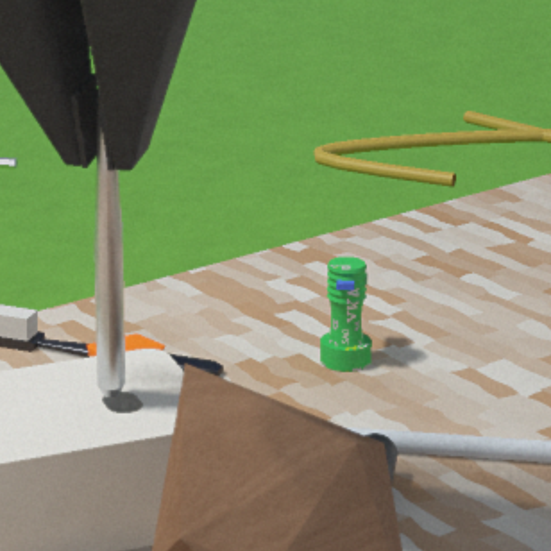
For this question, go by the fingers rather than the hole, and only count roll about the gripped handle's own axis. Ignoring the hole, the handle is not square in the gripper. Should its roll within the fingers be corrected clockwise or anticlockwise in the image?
Clockwise
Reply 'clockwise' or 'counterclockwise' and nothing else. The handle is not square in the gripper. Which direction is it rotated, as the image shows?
counterclockwise
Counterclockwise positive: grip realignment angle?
-21°
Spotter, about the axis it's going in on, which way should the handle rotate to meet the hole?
Counterclockwise
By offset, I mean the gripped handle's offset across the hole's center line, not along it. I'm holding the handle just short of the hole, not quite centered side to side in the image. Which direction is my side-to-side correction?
Rightward.
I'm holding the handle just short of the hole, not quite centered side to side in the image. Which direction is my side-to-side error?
Leftward.
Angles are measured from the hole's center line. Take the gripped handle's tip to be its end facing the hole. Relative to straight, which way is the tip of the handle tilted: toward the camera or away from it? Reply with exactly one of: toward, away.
away
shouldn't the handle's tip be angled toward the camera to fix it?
yes
